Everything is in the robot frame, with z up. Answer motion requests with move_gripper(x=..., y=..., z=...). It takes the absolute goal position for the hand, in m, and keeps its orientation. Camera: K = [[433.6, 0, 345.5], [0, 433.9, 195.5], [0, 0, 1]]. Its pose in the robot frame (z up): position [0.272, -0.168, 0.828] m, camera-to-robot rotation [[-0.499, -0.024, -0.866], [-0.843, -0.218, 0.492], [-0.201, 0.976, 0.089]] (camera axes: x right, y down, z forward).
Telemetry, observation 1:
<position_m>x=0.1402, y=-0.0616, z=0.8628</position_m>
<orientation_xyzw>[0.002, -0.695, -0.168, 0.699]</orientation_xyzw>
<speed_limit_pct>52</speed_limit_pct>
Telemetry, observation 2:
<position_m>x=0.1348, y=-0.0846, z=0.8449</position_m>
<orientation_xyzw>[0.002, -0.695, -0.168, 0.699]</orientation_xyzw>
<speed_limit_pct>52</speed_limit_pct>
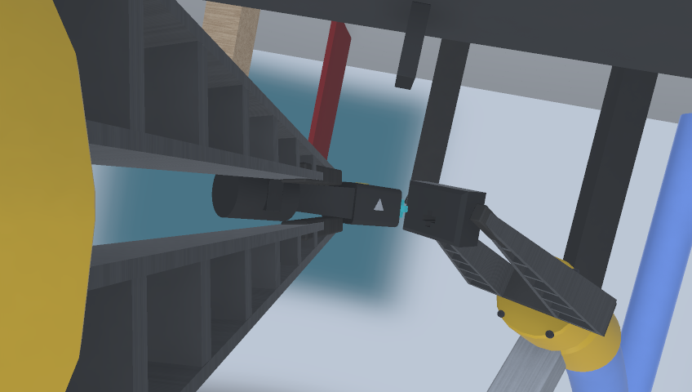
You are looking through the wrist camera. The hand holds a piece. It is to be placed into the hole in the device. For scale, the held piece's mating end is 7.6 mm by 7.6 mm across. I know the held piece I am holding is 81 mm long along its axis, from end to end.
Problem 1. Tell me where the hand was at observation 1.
x=0.1402, y=-0.0616, z=0.8628

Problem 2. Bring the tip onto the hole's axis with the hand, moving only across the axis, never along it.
move_gripper(x=0.1332, y=-0.0812, z=0.8502)

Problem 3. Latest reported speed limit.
52%
